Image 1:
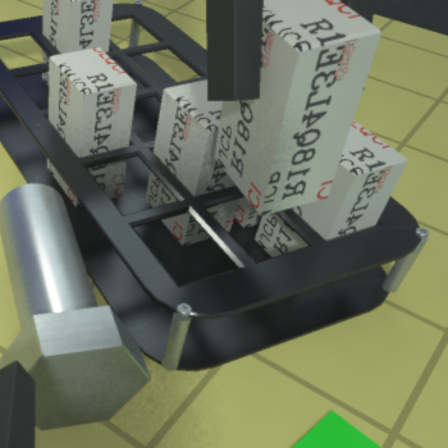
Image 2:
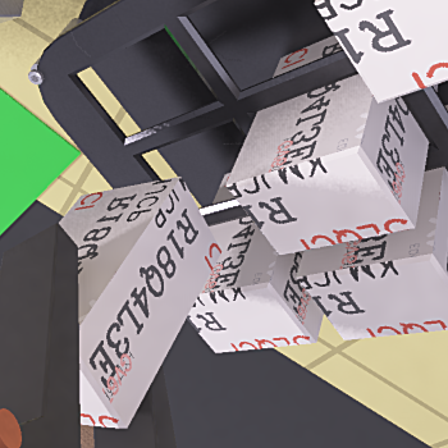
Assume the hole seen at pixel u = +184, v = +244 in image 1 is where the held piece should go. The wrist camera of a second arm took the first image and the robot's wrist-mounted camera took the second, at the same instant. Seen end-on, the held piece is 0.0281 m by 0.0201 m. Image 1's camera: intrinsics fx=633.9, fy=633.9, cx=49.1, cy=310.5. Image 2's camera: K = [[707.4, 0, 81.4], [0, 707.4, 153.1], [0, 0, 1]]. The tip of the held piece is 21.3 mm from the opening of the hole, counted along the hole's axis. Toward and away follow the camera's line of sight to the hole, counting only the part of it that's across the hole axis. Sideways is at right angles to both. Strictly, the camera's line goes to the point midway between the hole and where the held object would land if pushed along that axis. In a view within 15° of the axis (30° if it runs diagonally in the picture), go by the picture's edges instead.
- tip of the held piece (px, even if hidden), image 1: [268, 179]
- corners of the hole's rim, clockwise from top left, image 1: [132, 224], [189, 209], [240, 265], [180, 284]
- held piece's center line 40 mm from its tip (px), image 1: [298, 46]
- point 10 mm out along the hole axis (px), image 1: [190, 219]
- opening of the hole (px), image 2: [142, 89]
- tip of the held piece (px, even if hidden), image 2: [150, 220]
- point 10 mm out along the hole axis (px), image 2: [126, 115]
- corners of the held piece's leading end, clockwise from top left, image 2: [87, 195], [181, 177], [218, 246], [123, 257]
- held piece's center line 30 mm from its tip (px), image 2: [86, 313]
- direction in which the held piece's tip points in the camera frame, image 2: [0.48, -0.54, 0.69]
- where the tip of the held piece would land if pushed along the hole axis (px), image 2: [181, 160]
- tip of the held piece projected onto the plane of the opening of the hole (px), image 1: [249, 235]

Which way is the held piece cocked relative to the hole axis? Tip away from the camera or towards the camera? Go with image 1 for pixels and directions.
away

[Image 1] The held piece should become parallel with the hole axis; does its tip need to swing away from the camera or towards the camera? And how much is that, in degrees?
towards, 4.1 degrees

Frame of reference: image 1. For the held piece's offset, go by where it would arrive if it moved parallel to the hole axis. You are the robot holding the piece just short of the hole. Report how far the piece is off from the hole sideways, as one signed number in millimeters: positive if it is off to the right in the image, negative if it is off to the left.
+18.0 mm

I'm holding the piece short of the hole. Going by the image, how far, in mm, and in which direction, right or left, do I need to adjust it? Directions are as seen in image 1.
18.0 mm, left

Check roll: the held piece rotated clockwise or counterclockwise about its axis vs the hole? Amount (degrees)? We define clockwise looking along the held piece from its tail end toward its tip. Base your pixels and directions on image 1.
clockwise, 6.8 degrees

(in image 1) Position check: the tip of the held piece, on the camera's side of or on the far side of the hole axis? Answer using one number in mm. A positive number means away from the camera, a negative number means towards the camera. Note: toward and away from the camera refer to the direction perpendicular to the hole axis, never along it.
+11.7

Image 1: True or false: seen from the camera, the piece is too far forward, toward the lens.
False

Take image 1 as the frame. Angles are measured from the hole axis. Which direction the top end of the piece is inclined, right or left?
It is inclined to the left.

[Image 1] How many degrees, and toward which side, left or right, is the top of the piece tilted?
4.6 degrees, left

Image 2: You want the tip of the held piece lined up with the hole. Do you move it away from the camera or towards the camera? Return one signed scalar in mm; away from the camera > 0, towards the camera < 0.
-13.9
